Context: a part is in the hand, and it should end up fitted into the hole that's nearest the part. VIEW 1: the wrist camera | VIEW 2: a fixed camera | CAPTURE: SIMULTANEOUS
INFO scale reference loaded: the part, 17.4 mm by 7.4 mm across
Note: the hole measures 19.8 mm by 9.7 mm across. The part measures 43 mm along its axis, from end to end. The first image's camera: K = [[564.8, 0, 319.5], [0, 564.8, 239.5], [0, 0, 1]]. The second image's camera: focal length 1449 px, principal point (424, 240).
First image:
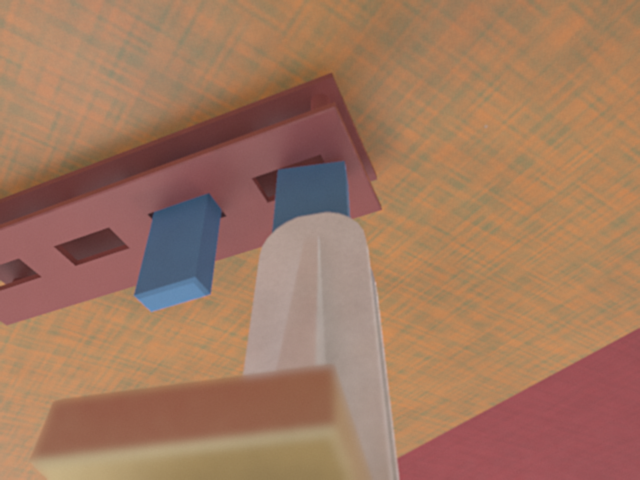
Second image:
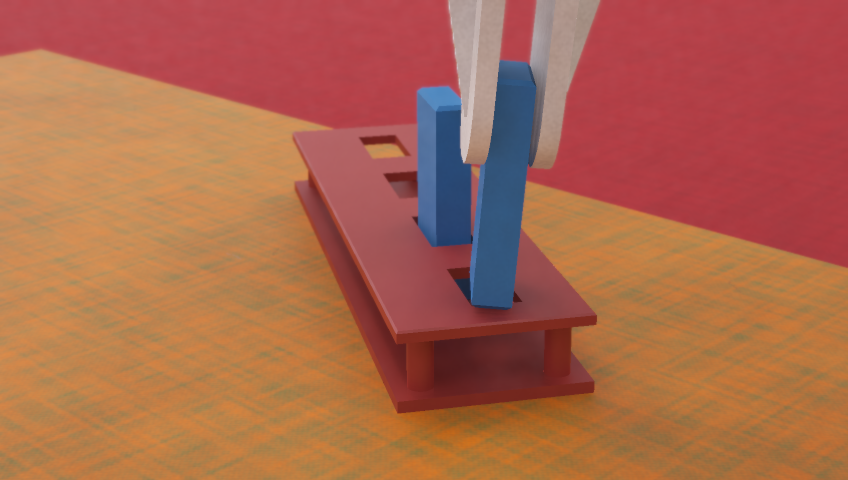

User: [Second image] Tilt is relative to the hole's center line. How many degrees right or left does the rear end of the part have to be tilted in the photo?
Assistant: 5° left.
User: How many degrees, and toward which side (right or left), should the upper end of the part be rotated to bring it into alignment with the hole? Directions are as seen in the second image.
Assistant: 5° to the left
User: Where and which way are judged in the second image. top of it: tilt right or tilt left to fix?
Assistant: left
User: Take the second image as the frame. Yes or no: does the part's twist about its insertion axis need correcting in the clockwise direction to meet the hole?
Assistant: No
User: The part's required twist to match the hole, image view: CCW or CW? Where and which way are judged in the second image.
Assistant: CCW
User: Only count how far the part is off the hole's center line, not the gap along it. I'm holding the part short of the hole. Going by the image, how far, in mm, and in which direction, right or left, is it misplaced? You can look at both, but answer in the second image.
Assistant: 1.2 mm, right
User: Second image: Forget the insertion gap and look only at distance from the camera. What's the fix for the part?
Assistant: Move it away from the camera.
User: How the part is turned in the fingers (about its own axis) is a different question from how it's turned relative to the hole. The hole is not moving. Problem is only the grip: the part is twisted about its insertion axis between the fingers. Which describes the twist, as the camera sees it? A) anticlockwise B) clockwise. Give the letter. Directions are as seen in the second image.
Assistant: B
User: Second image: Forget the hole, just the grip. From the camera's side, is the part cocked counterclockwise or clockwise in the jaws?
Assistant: clockwise
